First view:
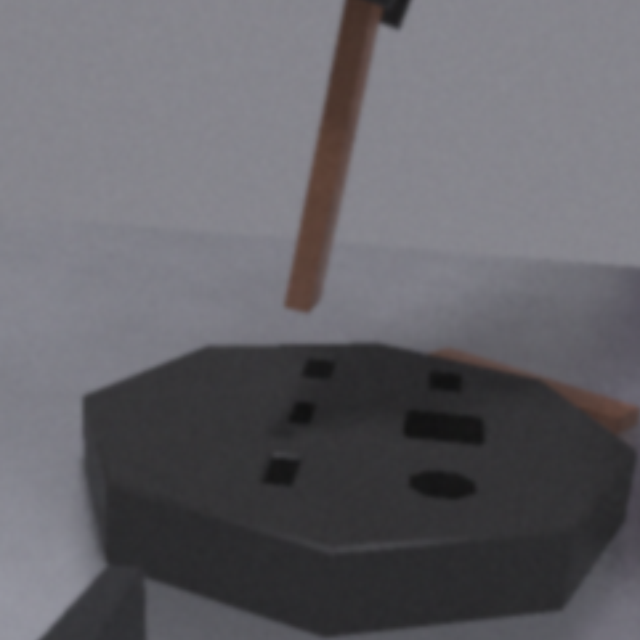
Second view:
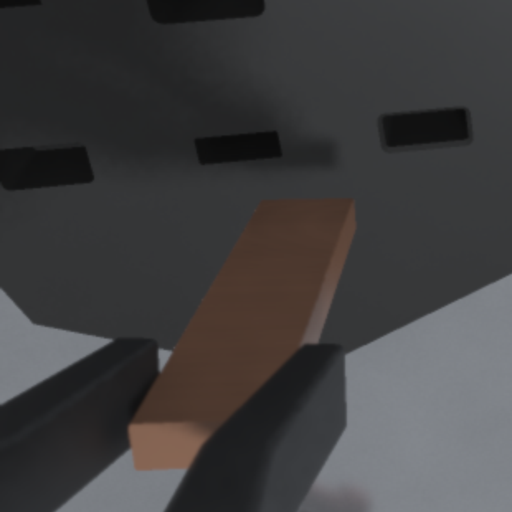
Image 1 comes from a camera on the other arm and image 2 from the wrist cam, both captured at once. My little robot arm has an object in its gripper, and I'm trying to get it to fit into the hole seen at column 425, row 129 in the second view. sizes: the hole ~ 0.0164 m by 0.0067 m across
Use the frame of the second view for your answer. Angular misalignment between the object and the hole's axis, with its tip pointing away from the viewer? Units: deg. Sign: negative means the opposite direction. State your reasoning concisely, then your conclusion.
If it were straight, the object would be seen about 28° from end-on
It's seen about 22° from end-on
Its back end leans 28 - 22 = 6° toward the viewer, so its tip points away from the viewer
Final answer: +6

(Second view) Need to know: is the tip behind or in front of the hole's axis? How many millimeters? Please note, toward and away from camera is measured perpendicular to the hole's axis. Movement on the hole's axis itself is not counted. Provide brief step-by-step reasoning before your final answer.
The second view: tip at [308, 215], hole at [425, 129]
The first view: tip at [302, 303], hole at [281, 468]
Let g be the gap along the axis, d the offset away from the second view's camera, and s the offset to the right in the second view
s ≈ -19.0 mm
In the second view it looks 15.4 mm out along the axis: 0.39 g + 0.91 d + 0.09 s = 15.4
In the first view it looks 38.0 mm out along the axis: 0.92 g + 0.15 d - 0.37 s = 38.0
Solving: g = 32.9 mm, d = 4.7 mm
Final answer: Behind, 4.7 mm

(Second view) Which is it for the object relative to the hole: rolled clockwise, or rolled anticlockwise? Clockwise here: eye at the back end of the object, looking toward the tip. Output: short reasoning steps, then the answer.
Across its tip, its midline runs from [261, 216] to [355, 214]
Matched to the hole, that would run from [262, 219] to [354, 210]
So it's rolled about 4° clockwise
Final answer: Clockwise

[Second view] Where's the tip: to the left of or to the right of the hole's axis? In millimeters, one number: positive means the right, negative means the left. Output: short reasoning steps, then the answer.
Tip at [308, 215], hole at [425, 129]
Gap along the axis ≈ 33.0 mm
Pushed straight in, it lands at [325, 138]
Its miss has a component of 99.0 px to the left
Scale that way ≈ 5.22 px/mm
Offset = 99.0 / 5.22 = 19.0 mm
Final answer: -19.0

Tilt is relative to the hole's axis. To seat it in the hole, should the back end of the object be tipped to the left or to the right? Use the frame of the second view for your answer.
right

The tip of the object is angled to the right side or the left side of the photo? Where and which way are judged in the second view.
It is angled to the right side.

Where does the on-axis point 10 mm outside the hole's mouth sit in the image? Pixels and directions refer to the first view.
[284, 426]

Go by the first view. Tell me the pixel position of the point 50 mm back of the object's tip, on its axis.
[348, 80]

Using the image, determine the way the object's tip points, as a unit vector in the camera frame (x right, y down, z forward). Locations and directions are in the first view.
[-0.23, 0.91, 0.34]

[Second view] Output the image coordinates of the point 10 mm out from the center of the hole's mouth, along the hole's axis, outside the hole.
[425, 150]

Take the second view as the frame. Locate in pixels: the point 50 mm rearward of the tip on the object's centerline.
[250, 342]

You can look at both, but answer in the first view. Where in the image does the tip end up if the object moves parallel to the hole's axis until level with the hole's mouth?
[294, 436]

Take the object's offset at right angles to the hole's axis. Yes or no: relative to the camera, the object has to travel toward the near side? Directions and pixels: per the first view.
Yes

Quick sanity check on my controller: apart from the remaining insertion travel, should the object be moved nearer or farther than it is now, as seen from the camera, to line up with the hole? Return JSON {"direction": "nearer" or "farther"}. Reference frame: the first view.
{"direction": "nearer"}

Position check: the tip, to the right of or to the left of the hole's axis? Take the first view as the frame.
Right

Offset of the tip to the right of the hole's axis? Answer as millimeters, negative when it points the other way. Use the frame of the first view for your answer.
+2.6
